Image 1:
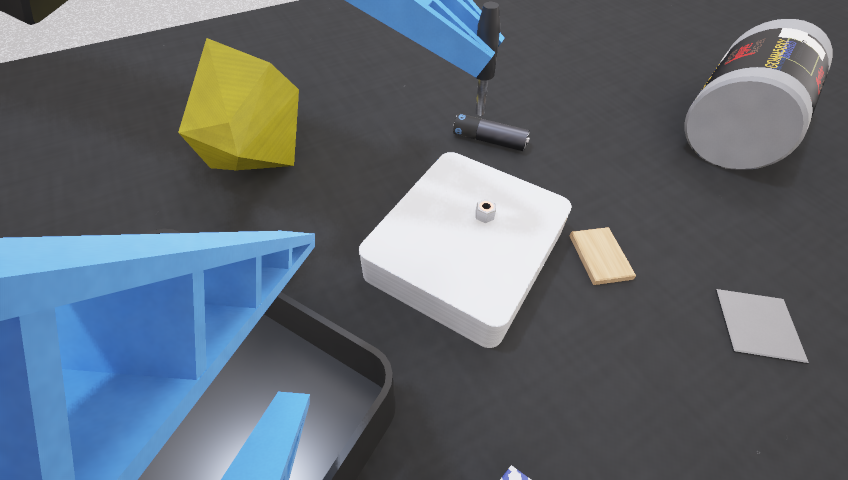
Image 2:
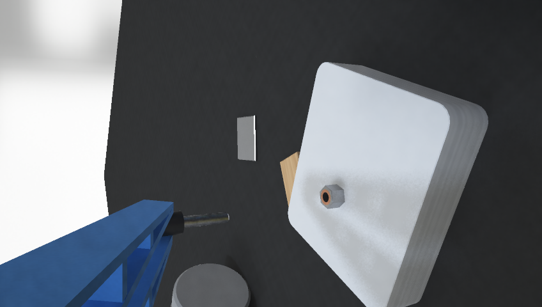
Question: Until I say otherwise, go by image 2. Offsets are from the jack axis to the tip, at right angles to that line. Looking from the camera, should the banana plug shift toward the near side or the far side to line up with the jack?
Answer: Far side
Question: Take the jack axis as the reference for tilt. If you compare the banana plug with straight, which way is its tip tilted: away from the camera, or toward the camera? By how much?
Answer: Away from the camera, 2 degrees
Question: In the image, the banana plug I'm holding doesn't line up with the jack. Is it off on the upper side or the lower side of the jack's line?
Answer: lower
